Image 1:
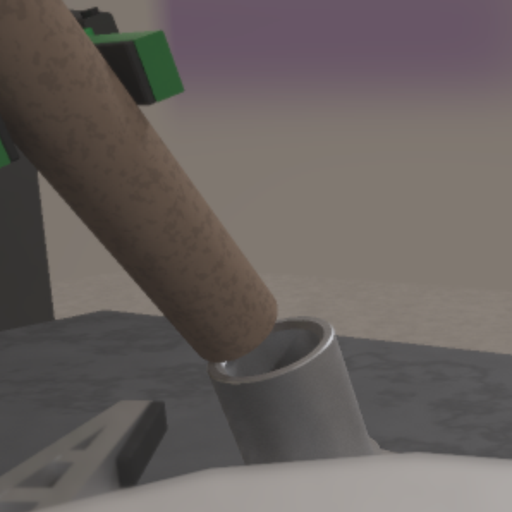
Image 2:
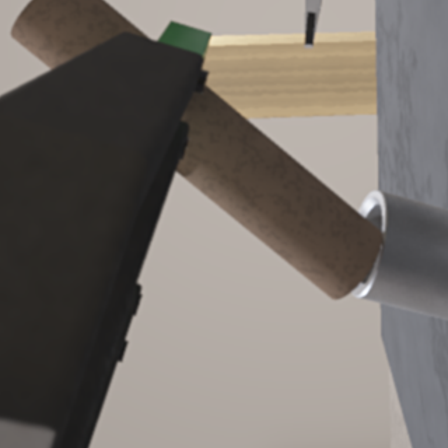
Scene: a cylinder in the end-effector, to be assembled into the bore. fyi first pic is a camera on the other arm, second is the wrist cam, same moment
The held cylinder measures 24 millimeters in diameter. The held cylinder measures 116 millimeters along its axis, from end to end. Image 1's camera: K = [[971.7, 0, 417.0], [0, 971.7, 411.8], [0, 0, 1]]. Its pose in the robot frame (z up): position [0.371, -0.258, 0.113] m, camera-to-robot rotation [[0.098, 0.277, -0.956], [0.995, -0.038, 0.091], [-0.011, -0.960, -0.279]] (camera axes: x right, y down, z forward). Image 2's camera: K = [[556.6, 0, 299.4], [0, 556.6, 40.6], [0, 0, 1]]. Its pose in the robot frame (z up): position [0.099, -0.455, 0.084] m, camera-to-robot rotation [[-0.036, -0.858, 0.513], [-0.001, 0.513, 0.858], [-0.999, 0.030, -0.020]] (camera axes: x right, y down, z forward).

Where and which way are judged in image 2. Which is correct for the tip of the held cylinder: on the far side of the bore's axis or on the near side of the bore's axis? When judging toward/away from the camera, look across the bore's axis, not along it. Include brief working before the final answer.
Image 2: tip at (355, 262), bore at (365, 241)
Image 1: tip at (234, 323), bore at (269, 347)
Let g be the gap along the axis, d the offset away from image 2's camera, and s the offset downward in image 2
s ≈ 6.7 mm
In image 2 it looks 1.7 mm out along the axis: 0.95 g + 0.32 d - 0.01 s = 1.7
In image 1 it looks -6.2 mm across the axis (right is positive): 0.93 d + 0.37 s = -6.2
Solving: g = 5.0 mm, d = -9.3 mm
So: near side
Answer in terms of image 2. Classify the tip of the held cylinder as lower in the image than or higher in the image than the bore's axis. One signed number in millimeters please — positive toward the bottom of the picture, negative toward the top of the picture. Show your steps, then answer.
Tip at (355, 262), bore at (365, 241)
Gap along the axis ≈ 4.9 mm
Pushed straight in, it lands at (370, 266)
Its miss has a component of 23.2 px toward the bottom of the picture
Scale that way ≈ 3.47 px/mm
Offset = 23.2 / 3.47 = 6.7 mm
So: +6.7
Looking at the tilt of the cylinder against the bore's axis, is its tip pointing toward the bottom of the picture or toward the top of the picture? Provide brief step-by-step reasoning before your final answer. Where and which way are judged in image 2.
Tip at (355, 262)
50 mm back along its center line: (224, 155)
If it were straight, that would be at (189, 220)
The difference has a component of 71.3 px toward the top of the picture
At about 3.65 px/mm, that's 71.3 / 3.65 = 19.5 mm
Its back end leans asin(19.5 / 50) = 23° that way, so its tip points toward the bottom of the picture
So: down
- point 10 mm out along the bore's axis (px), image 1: (256, 311)
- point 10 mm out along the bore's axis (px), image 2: (335, 233)
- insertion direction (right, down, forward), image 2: [0.95, 0.29, 0.12]
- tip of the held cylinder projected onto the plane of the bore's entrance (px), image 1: (241, 341)
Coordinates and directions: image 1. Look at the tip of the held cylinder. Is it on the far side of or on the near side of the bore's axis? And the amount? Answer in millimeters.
far side, 9.8 mm
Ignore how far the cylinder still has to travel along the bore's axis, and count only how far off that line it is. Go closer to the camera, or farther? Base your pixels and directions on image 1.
Closer.
